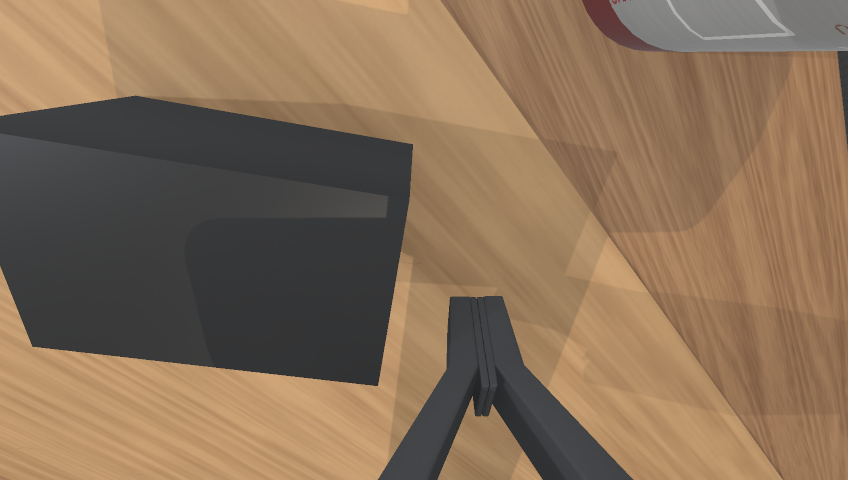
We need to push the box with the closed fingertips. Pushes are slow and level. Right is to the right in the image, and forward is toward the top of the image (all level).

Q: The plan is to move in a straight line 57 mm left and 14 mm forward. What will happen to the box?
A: It slides, and turns clockwise by about 25° (seen from above).

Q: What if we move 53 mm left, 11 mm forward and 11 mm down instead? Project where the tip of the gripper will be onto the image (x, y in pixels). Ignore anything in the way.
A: [328, 273]
